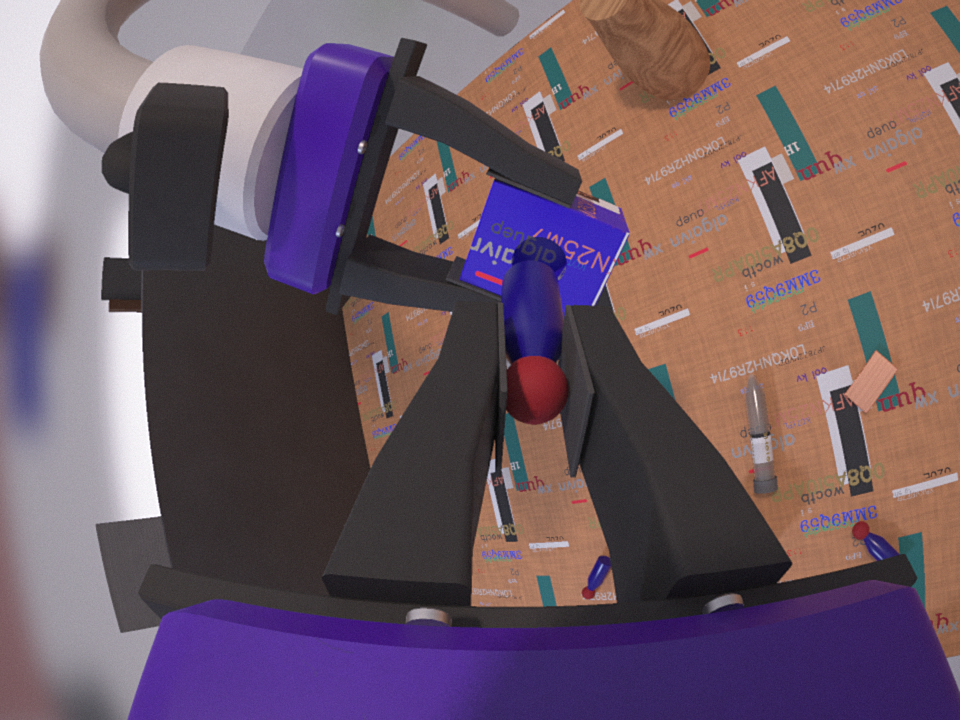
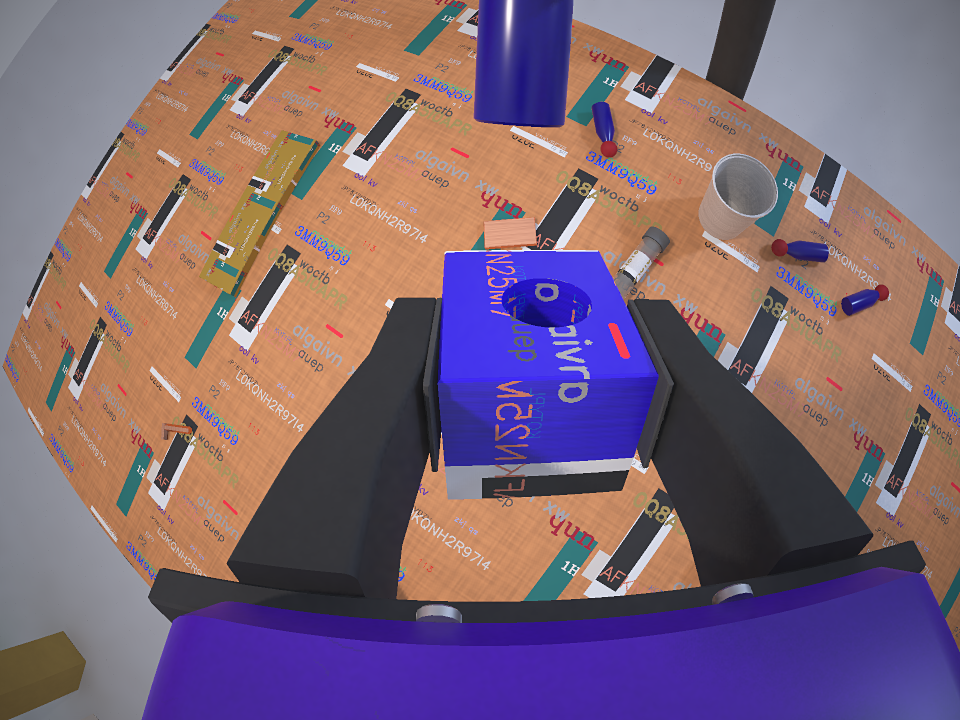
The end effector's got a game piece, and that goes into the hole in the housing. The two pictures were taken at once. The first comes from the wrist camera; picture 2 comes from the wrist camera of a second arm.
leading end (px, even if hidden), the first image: (530, 285)
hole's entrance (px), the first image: (539, 263)
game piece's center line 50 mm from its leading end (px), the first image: (534, 400)
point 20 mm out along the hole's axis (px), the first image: (534, 284)
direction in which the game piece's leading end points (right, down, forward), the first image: [0.06, -0.60, 0.80]
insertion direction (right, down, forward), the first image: [0.17, -0.52, 0.84]
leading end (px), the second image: (518, 122)
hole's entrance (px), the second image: (546, 301)
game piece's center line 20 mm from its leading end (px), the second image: (525, 17)
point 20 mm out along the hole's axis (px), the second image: (553, 219)
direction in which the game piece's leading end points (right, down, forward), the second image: [-0.05, 0.86, 0.52]
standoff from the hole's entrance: 41 mm
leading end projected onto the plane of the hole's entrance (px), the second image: (512, 308)
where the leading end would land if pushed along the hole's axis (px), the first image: (539, 241)
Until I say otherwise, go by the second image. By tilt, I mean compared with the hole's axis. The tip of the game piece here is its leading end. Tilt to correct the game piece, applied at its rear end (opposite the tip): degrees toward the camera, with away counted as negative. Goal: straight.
8°
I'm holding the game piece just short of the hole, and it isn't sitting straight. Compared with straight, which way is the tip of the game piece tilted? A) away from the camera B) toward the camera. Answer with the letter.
B
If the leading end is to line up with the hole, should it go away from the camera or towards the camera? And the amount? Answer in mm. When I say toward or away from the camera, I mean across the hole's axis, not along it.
away, 4 mm
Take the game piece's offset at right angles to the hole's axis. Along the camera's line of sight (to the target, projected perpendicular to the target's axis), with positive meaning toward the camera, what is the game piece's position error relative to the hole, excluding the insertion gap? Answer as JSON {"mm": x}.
{"mm": 4}
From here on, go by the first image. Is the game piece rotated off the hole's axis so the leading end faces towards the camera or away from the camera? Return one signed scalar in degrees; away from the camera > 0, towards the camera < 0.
-4
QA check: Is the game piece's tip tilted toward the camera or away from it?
The tip is tilted 4° toward the camera.
